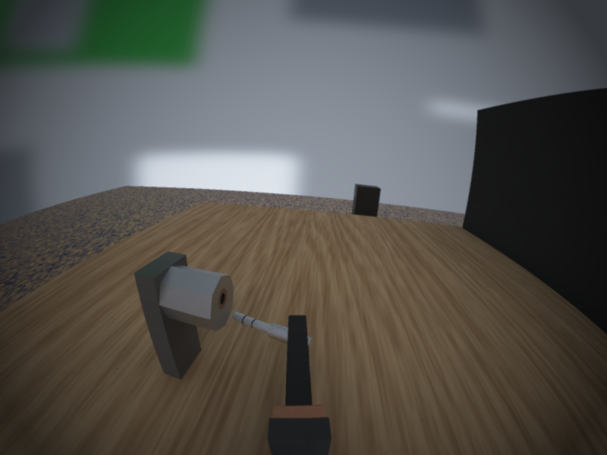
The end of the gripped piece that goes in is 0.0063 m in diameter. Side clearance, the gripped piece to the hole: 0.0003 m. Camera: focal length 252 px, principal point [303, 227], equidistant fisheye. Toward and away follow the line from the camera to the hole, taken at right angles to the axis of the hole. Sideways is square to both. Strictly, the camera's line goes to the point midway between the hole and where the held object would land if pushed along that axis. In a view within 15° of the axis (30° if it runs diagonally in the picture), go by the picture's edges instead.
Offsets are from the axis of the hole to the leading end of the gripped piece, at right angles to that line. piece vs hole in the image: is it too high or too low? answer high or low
low

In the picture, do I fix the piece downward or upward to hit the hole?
Fix it upward in the picture.

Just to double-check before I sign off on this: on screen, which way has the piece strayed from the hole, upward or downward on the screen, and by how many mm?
Downward, 9.0 mm

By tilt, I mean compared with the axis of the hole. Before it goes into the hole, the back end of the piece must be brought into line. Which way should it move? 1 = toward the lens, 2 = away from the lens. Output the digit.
2

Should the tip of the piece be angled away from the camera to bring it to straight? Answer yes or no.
no

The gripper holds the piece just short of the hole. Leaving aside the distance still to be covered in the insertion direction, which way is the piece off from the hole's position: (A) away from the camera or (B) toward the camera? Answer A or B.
A

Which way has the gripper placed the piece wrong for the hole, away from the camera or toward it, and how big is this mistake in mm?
Away from the camera, 24.3 mm.

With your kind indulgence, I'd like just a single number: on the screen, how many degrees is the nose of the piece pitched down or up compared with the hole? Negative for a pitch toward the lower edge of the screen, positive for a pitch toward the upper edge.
+8°
